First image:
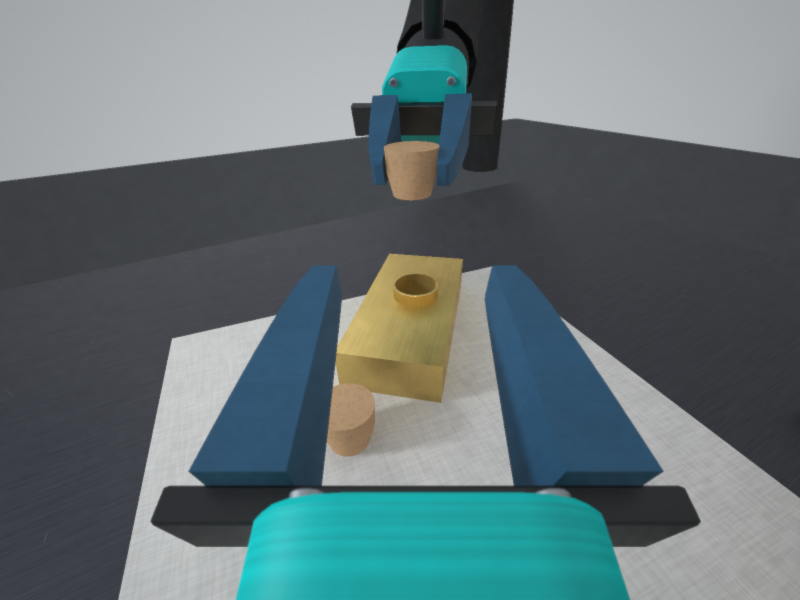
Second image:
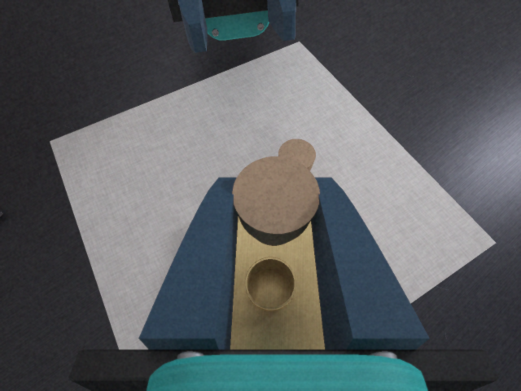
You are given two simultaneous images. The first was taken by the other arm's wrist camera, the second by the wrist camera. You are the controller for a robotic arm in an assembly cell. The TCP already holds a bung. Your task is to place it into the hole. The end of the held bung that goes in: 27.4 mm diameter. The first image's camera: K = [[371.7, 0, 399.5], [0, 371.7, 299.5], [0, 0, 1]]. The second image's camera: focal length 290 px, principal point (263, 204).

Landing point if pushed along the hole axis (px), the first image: (413, 293)
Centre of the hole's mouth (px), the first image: (415, 284)
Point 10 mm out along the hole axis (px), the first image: (415, 271)
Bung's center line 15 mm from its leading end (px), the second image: (275, 205)
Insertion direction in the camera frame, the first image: [0.03, 0.84, 0.54]
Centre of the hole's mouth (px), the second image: (270, 282)
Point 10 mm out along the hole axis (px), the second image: (271, 278)
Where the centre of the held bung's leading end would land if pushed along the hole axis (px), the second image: (270, 261)
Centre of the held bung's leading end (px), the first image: (412, 194)
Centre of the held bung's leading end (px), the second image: (273, 221)

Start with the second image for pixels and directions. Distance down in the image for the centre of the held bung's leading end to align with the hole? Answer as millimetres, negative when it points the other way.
12.2

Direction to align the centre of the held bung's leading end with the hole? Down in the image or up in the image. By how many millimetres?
12.2 mm down
